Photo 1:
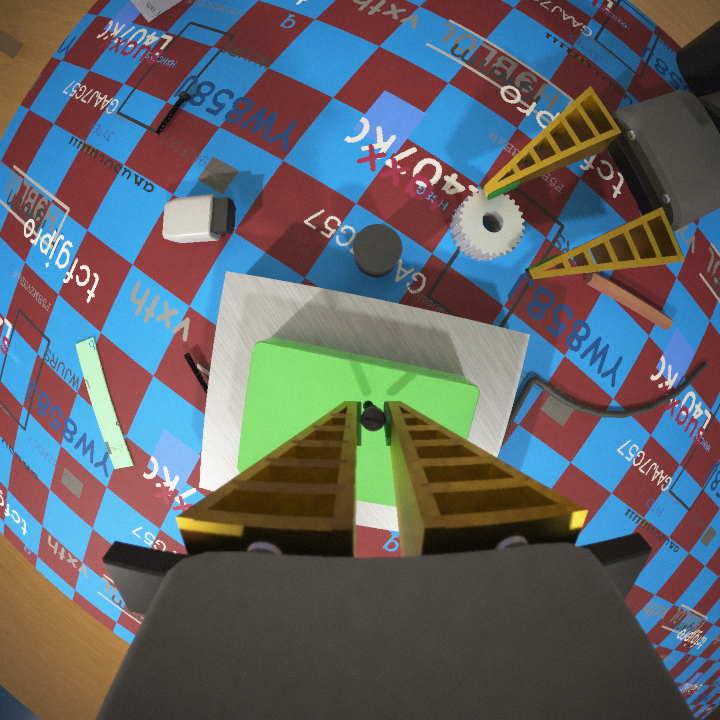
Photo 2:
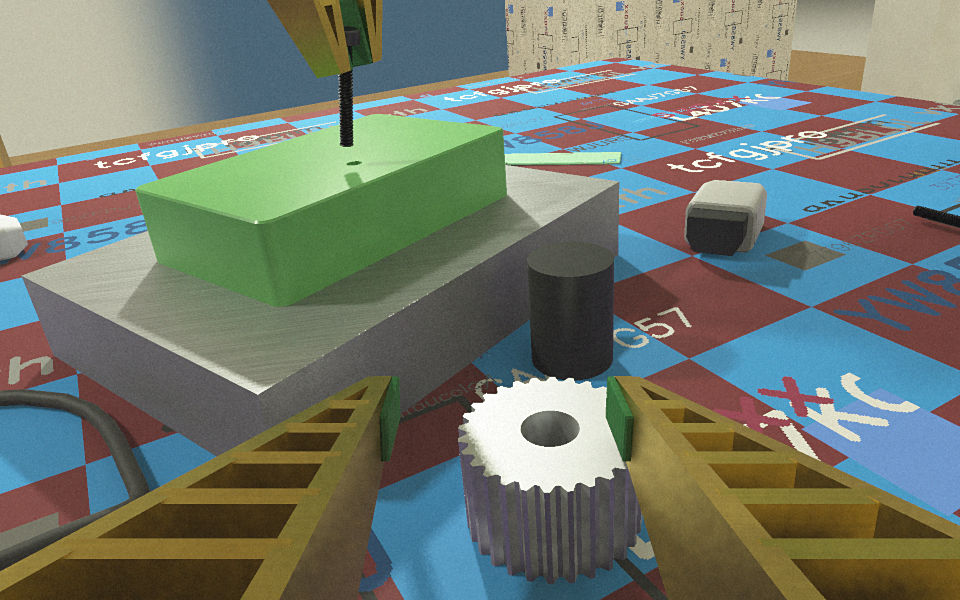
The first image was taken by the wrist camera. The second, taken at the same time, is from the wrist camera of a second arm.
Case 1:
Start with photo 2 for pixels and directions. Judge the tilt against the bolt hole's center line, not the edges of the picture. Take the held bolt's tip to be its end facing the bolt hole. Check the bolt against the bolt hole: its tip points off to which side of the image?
Left

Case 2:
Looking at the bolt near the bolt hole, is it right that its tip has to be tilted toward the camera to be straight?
Yes

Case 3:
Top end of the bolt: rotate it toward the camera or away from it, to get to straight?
Away

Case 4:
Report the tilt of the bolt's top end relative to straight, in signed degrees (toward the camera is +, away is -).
+5°

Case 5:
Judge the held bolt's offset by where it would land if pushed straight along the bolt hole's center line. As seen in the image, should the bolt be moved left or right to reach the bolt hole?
Right

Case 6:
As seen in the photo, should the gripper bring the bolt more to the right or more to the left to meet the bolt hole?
It should bring it more to the right.

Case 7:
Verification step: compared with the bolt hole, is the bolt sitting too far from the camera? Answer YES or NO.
NO
